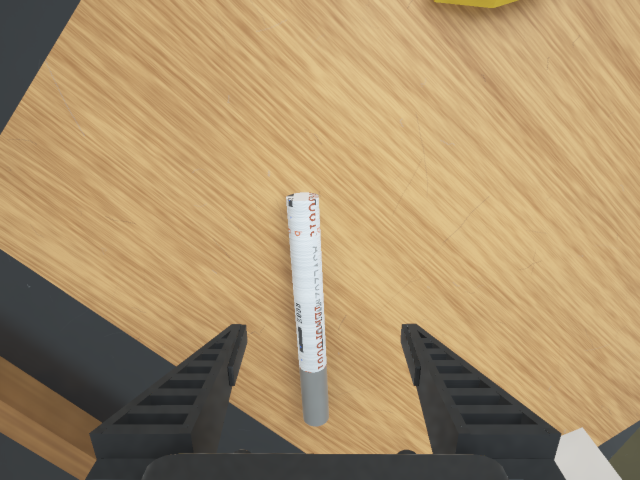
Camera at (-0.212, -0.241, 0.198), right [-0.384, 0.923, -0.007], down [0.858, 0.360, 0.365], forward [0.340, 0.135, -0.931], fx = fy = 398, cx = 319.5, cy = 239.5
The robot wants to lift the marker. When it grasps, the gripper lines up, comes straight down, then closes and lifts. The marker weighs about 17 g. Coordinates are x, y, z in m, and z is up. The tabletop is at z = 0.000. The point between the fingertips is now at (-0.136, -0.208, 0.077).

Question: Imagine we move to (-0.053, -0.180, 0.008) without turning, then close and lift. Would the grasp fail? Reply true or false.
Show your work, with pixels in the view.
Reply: Open fingertips: (268, 388) and (359, 388)
Their height above the table: 0.008 m
Way in: clear.
The fingers overlap it by 0.008 m from their tips.
Width at the pads: 0.015 m
Once gripped, the pads press on it about 5° from head-on.
Weight: about 17 g
Center of mass: (310, 319), 0.049 m horizontally from the middle of where it's gripped
The pads can hold that.
Answer: false
